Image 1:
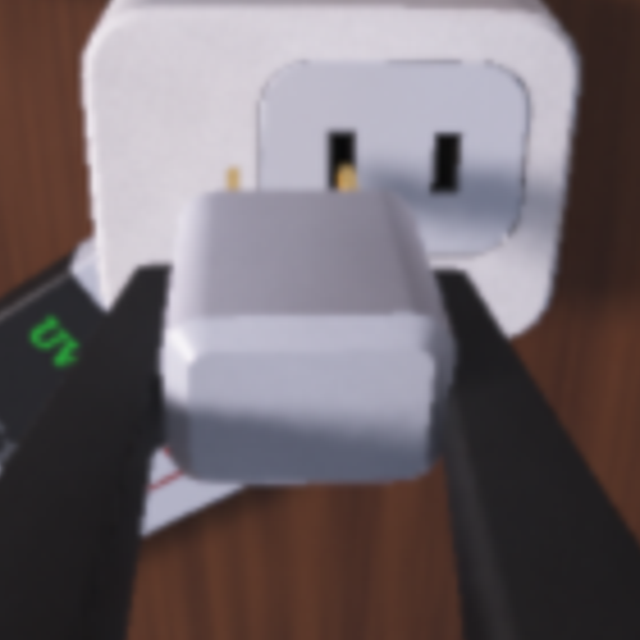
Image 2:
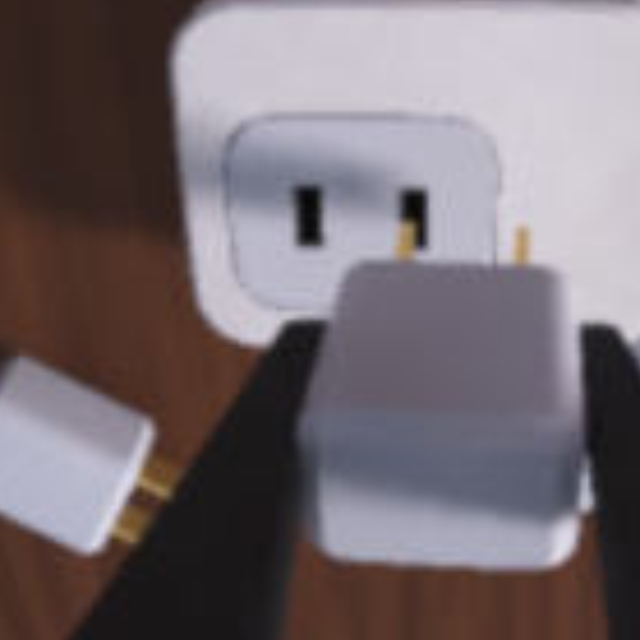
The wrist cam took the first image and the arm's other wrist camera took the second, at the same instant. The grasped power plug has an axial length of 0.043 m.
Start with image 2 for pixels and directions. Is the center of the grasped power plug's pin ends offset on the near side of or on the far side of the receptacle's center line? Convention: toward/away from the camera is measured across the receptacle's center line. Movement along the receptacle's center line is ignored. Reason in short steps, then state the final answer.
Image 2: tip at x=464, y=248, receptacle at x=360, y=217
Image 1: tip at x=290, y=191, receptacle at x=394, y=162
Let g be the gap along the axis, d the offset away from image 2's camera, and s the offset to the right in image 2
s ≈ 12.4 mm
In image 2 it looks 0.8 mm out along the axis: 0.44 g + 0.89 d - 0.1 s = 0.8
In image 1 it looks 0.7 mm out along the axis: 0.42 g - 0.85 d - 0.32 s = 0.7
Solving: g = 7.9 mm, d = -1.6 mm
Answer: near side
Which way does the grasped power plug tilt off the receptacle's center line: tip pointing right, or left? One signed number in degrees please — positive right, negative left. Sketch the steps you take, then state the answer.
Tip at x=464, y=248
30 mm back along its center line: x=448, y=411
If it were straight, that would be at x=460, y=405
The difference has a component of 10.7 px left
At about 11.21 px/mm, that's 10.7 / 11.21 = 1.0 mm
Its tail end leans asin(1.0 / 30) = 2° that way, so its tip points right
Answer: 2
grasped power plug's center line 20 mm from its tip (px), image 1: x=297, y=277
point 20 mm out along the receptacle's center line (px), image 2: x=342, y=302
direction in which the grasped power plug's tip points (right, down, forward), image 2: [0.08, -0.51, 0.86]
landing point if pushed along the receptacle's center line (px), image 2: x=465, y=218
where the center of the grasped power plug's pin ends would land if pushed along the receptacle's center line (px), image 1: x=290, y=163
